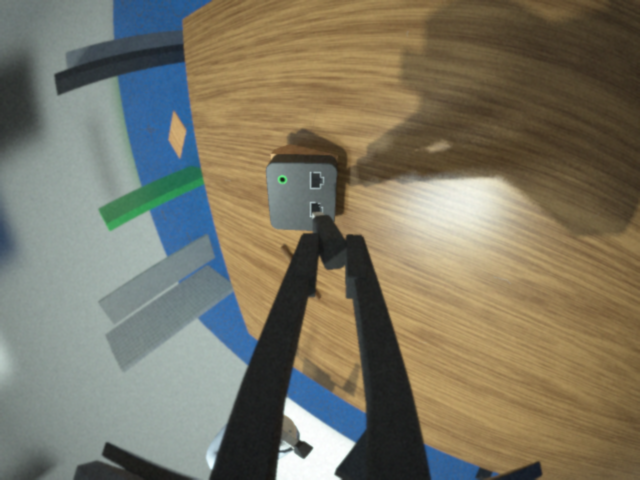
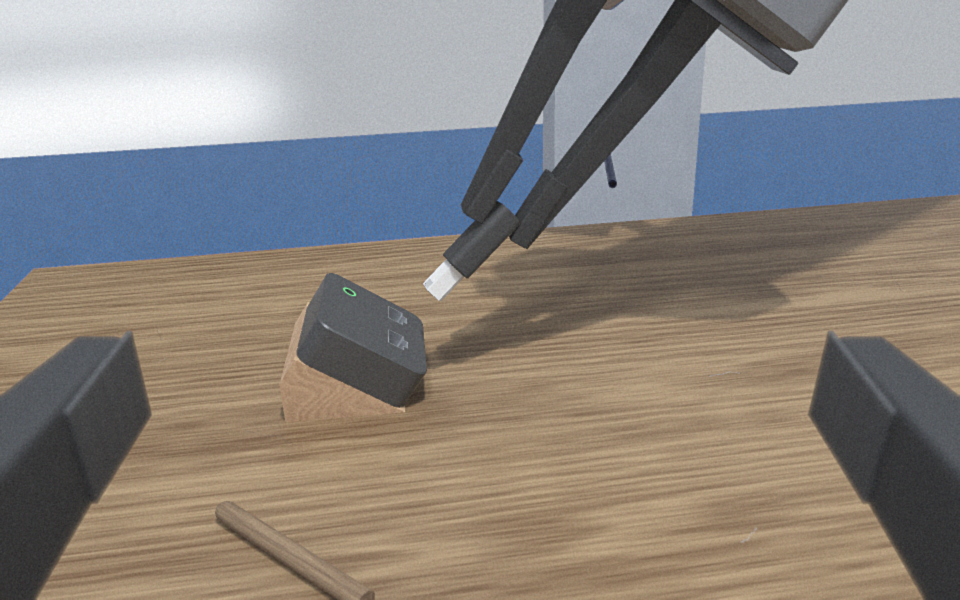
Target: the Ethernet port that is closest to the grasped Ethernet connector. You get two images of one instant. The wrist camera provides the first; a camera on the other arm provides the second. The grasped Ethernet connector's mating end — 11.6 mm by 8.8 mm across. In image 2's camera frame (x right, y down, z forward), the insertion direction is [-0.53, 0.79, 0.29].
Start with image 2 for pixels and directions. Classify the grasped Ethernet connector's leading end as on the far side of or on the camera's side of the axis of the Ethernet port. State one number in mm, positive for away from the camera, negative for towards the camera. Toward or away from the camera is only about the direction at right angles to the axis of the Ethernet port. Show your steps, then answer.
Image 2: tip at (430, 292), Ethernet port at (395, 339)
Image 1: tip at (317, 220), Ethernet port at (315, 210)
Let g be the gap along the axis, d the offset away from image 2's camera, and s the offset to the right in image 2
s ≈ 1.5 mm
In image 2 it looks 24.9 mm out along the axis: 0.92 g + 0.39 d = 24.9
In image 1 it looks 6.5 mm out along the axis: 0.5 g - 0.86 d + 0.12 s = 6.5
Solving: g = 24.2 mm, d = 6.7 mm
So: 6.7
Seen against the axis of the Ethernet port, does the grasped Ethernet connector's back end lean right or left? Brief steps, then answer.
Tip at (430, 292)
30 mm back along its center line: (478, 241)
If it were straight, that would be at (467, 234)
The difference has a component of 13.4 px right
At about 2.37 px/mm, that's 13.4 / 2.37 = 5.7 mm
Its back end leans asin(5.7 / 30) = 11° that way, so its tip points left
So: Right
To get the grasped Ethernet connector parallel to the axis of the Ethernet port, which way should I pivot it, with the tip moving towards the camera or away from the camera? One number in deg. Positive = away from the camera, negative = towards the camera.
14
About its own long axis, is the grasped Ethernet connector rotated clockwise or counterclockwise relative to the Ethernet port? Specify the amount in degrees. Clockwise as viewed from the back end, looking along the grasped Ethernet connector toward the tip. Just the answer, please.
1° counterclockwise
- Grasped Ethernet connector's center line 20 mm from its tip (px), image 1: (323, 232)
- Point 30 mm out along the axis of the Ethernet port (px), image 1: (311, 232)
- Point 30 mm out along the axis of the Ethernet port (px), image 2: (431, 283)
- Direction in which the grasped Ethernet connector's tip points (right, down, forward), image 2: [-0.69, 0.72, 0.03]
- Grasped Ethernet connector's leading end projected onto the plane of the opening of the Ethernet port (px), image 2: (402, 336)
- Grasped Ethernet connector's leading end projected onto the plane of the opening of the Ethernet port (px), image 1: (319, 202)
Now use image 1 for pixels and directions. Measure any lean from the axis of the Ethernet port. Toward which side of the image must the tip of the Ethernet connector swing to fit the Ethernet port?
Right
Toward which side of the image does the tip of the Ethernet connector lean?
Left
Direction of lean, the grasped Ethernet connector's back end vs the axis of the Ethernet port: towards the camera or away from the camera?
Towards
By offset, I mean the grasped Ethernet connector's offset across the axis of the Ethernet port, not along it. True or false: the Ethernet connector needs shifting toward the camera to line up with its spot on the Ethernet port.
False
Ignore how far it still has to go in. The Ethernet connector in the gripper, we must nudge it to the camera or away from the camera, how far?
Away from the camera, 6.5 mm.
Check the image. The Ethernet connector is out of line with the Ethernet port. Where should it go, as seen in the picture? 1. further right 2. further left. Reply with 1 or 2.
2
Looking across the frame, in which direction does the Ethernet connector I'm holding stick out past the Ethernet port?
To the right.
